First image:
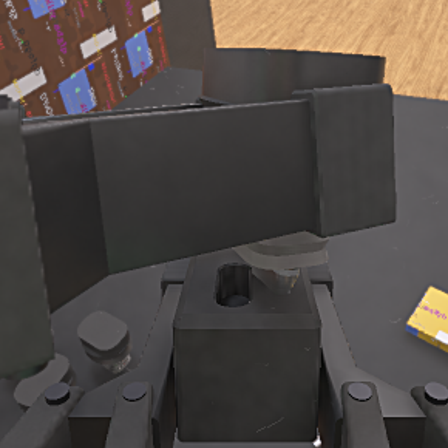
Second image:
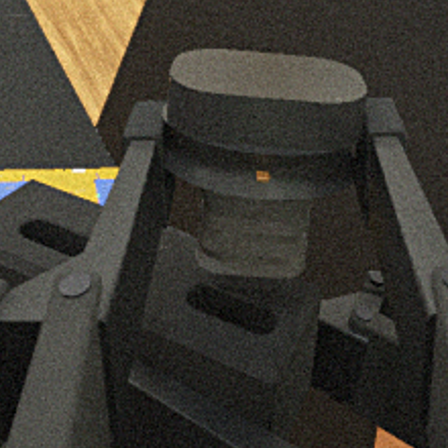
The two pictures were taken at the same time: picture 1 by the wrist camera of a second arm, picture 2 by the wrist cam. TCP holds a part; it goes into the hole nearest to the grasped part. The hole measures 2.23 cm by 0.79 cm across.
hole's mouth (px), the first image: (233, 282)
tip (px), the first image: (270, 281)
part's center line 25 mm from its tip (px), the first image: (277, 181)
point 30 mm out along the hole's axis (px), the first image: (233, 161)
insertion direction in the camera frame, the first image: [0.00, 0.97, 0.23]
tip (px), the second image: (247, 282)
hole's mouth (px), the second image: (231, 307)
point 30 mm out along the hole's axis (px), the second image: (241, 194)
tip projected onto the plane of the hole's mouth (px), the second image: (246, 283)
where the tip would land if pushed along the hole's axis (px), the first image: (270, 282)
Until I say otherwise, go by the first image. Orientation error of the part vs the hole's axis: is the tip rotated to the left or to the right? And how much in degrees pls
3 deg left
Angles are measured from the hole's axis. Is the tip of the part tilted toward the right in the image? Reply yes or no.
no
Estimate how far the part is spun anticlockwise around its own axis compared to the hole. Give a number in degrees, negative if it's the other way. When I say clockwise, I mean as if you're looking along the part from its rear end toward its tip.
24
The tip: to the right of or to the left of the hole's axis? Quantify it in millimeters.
9 mm right
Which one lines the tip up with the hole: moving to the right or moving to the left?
left
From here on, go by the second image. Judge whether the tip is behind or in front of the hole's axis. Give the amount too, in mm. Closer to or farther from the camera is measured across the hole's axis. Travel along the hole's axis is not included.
8 mm behind
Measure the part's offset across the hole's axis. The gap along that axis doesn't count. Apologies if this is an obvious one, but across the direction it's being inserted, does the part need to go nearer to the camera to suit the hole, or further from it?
nearer
